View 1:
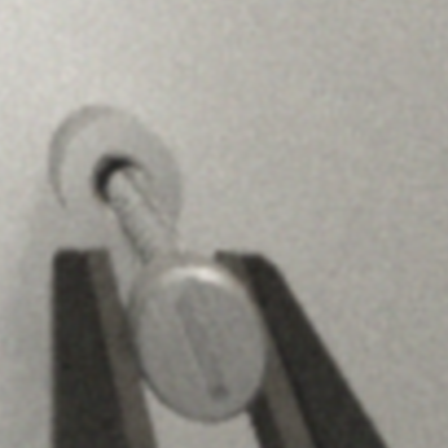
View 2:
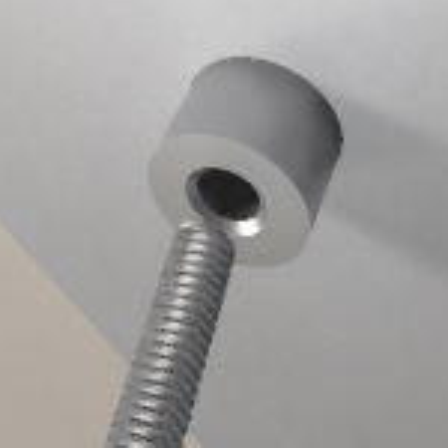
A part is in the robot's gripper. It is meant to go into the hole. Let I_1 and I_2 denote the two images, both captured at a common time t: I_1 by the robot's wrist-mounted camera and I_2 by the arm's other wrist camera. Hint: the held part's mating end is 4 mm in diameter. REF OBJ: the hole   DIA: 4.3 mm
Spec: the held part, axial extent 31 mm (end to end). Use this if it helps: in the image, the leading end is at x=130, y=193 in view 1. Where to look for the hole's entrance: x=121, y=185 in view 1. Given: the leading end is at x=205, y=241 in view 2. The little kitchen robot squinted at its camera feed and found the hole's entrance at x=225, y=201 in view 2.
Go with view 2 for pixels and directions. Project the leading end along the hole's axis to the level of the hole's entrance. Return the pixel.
x=224, y=200
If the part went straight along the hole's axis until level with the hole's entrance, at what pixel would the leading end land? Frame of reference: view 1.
x=121, y=183
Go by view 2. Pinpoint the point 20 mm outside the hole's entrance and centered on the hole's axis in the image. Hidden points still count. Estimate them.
x=124, y=424
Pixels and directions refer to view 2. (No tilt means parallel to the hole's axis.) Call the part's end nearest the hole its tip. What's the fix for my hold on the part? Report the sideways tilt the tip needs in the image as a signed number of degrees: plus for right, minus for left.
5°
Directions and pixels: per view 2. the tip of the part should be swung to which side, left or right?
right
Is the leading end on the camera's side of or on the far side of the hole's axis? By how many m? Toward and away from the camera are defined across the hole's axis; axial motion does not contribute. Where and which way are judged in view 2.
0.0000 m
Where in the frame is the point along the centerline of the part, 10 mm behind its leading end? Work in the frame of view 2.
x=168, y=363
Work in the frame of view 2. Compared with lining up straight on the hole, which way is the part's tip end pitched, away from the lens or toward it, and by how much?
Toward the lens, 2°
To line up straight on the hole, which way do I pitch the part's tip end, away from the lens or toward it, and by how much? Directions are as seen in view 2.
Away from the lens, 2°
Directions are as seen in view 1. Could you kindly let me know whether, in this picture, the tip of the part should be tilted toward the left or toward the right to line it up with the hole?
The tip should be tilted toward the left.
